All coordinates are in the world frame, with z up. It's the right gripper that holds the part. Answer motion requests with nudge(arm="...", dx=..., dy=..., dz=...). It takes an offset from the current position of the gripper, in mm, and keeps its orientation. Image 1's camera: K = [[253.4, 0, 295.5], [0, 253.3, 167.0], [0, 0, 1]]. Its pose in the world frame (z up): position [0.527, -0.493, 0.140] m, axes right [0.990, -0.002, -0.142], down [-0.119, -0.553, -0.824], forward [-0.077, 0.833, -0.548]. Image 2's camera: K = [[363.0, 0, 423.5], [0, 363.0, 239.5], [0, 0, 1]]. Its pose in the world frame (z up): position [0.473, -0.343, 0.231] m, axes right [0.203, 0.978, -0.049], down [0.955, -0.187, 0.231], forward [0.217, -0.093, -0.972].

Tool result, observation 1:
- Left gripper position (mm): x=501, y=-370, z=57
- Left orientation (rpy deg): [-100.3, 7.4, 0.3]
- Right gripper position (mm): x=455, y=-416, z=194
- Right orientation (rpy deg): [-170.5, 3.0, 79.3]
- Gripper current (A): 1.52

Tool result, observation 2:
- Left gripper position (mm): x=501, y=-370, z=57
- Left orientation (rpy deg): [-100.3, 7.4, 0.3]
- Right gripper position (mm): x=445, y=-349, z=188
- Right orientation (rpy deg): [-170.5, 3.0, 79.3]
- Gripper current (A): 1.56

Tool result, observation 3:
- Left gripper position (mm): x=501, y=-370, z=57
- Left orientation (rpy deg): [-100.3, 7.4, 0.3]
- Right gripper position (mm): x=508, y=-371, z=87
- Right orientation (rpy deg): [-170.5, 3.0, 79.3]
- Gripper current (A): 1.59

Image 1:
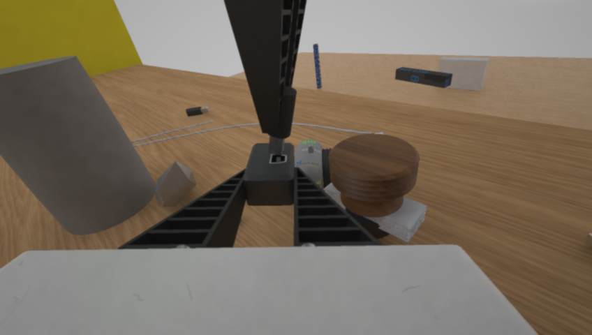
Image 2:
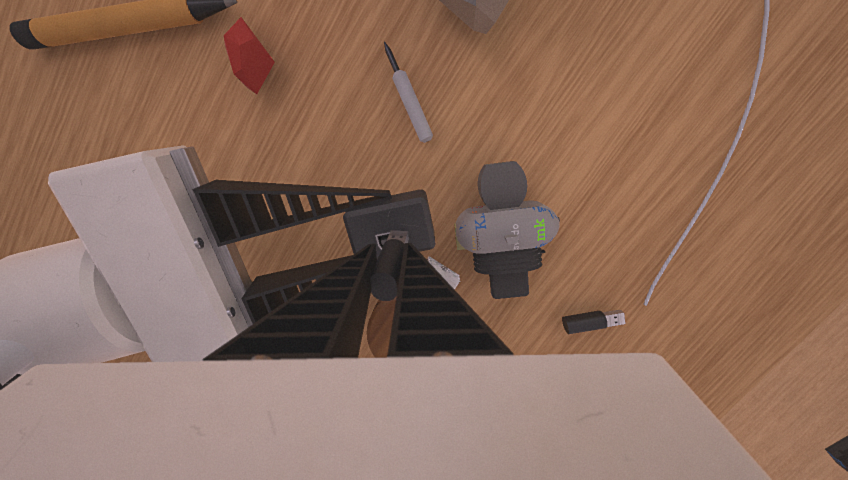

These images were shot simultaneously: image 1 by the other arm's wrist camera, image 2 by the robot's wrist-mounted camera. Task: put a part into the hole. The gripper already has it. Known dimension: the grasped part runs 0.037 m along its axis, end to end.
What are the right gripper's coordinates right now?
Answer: x=508, y=-371, z=87

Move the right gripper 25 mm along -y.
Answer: nudge(arm="right", dx=0, dy=-25, dz=0)

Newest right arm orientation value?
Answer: [-170.5, 3.0, 79.3]

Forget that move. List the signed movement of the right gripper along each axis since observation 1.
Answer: x=53, y=45, z=-107
